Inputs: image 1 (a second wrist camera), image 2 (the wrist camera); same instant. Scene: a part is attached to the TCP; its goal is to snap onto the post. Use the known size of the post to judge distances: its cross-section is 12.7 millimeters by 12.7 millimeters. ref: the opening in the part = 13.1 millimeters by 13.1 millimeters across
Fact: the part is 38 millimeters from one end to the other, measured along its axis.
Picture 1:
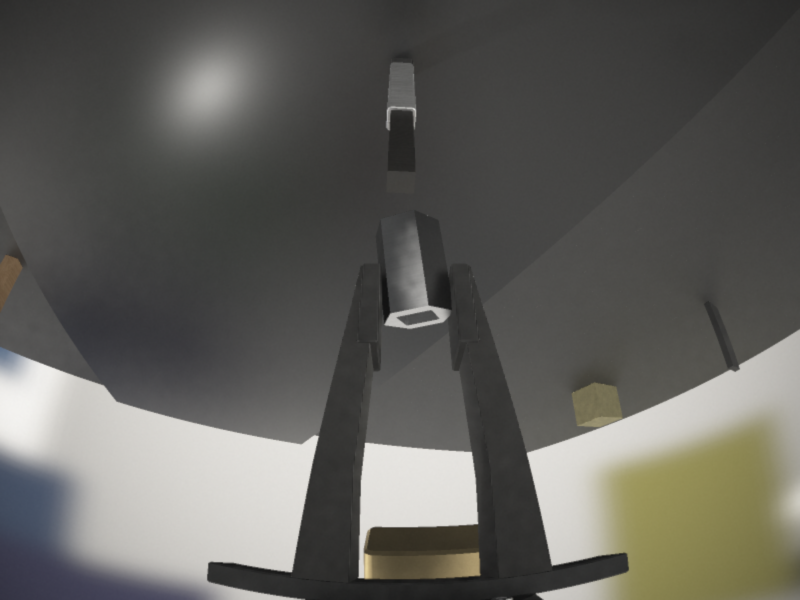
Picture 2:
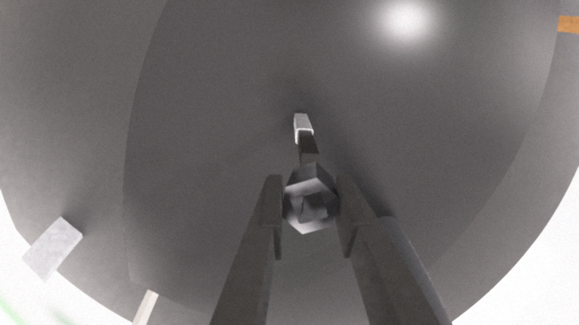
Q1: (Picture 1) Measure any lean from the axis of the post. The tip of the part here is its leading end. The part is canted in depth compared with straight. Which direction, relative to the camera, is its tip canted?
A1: Toward the camera

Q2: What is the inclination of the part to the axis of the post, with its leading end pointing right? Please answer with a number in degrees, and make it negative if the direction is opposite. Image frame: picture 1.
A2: -6

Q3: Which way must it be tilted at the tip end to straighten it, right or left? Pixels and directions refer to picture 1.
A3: right

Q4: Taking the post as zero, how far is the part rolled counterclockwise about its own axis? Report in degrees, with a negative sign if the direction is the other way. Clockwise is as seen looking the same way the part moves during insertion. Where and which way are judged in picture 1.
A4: 23

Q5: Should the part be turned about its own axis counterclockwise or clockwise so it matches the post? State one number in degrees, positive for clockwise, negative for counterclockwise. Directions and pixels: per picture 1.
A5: 23

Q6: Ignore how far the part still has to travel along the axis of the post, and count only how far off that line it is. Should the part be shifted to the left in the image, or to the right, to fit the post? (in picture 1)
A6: It should be shifted to the left.

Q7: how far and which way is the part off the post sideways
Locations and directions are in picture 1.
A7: 2.3 mm right

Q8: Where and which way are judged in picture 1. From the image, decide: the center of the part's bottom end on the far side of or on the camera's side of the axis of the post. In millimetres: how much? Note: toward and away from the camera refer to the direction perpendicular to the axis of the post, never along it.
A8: 0.4 mm to the camera's side

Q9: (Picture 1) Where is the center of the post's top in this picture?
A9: [400, 182]

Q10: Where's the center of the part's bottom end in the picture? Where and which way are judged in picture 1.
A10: [406, 227]

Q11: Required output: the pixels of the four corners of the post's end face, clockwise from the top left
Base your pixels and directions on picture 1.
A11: [387, 170], [416, 172], [413, 193], [386, 192]

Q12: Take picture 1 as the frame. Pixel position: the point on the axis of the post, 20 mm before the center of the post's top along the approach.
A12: [400, 212]

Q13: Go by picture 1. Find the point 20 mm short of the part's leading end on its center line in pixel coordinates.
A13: [412, 273]

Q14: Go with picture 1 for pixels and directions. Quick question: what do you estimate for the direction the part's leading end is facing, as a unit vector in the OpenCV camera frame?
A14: [-0.11, -0.93, 0.34]

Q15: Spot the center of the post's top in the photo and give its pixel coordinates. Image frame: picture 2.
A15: [310, 161]

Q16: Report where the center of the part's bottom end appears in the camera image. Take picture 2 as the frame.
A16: [310, 183]

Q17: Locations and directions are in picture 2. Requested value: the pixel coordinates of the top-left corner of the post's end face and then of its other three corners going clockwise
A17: [301, 153], [320, 154], [318, 170], [300, 169]

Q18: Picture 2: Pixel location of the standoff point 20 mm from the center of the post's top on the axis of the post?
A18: [313, 175]

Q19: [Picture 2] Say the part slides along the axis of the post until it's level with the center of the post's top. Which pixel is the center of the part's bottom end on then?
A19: [306, 162]

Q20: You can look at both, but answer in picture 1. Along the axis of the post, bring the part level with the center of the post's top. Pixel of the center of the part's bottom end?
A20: [405, 181]
